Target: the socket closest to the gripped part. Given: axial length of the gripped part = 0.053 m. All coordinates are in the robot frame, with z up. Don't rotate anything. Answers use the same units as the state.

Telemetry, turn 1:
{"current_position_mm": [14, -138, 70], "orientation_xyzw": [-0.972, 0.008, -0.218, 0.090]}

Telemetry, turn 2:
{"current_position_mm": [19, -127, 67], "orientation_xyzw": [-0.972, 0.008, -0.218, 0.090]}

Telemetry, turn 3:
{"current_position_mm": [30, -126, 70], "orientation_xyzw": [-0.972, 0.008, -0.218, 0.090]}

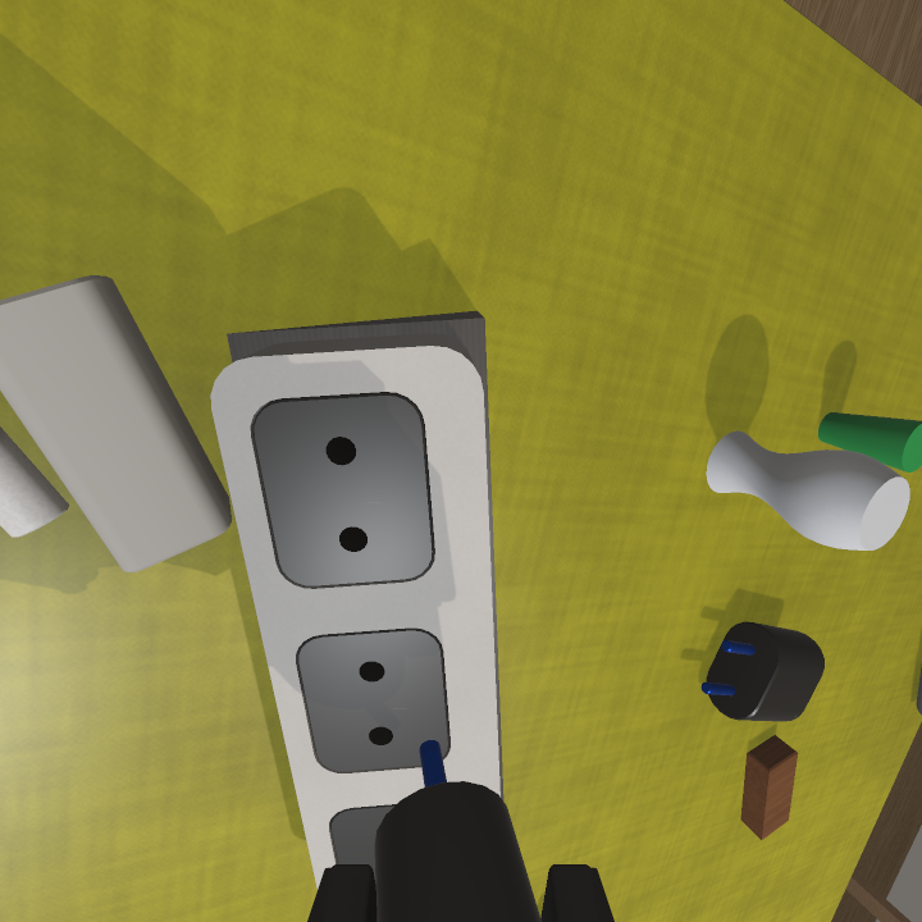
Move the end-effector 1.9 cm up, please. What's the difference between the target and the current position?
[0, 0, 19]
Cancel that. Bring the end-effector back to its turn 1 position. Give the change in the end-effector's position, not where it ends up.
[-16, -12, 0]
